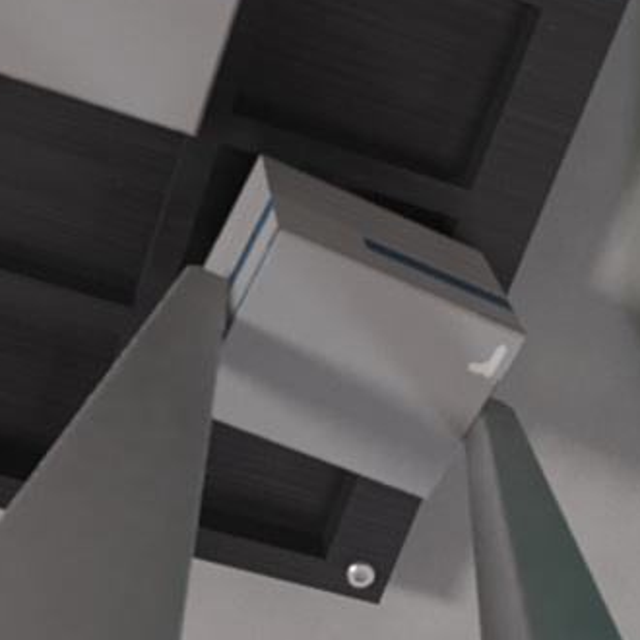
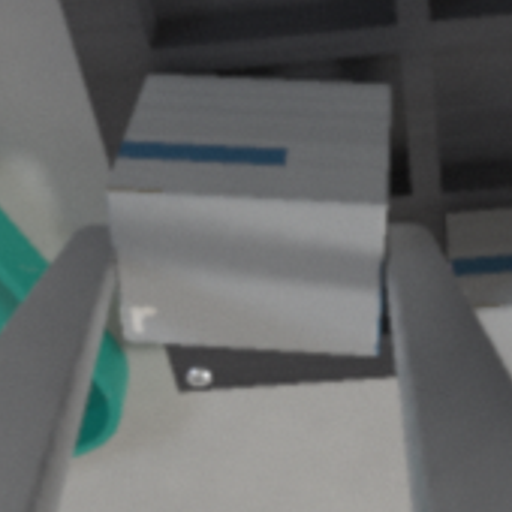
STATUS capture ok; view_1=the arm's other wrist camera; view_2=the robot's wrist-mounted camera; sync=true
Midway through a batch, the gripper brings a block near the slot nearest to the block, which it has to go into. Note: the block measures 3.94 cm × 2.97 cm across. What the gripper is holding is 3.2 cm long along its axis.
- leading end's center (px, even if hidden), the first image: (331, 282)
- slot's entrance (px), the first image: (311, 268)
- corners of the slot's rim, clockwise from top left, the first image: (220, 142), (459, 219), (394, 384), (163, 317)
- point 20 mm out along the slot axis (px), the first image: (320, 313)
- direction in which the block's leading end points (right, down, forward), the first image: [-0.14, -0.44, 0.89]
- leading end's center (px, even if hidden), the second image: (270, 152)
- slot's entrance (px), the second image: (289, 138)
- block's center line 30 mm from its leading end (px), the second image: (248, 269)
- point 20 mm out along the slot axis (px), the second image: (285, 214)
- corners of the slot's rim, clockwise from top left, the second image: (156, 75), (400, 51), (413, 195), (191, 214)
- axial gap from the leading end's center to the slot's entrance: 3.7 mm
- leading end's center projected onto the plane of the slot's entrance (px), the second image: (271, 139)
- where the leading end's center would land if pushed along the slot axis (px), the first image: (329, 274)

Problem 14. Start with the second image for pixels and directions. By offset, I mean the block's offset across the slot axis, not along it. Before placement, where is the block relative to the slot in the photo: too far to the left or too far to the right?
It's too far to the left.

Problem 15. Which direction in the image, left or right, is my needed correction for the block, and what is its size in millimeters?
Right, 3.1 mm

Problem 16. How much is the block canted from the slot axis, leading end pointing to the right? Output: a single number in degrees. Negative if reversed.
4

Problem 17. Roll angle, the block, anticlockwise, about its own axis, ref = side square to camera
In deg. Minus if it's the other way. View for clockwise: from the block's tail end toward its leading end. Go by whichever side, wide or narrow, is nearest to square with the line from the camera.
9

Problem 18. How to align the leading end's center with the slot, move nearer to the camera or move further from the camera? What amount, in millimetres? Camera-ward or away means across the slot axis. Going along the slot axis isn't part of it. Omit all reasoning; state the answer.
nearer, 0.5 mm

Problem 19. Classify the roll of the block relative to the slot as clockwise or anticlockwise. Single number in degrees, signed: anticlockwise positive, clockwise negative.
-7

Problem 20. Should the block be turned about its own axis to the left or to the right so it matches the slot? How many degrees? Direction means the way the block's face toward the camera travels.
left, 7°

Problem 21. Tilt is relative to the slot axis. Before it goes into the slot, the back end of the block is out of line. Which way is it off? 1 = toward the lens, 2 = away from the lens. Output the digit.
1

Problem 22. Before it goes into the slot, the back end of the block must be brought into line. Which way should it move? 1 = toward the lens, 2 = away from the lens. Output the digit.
2
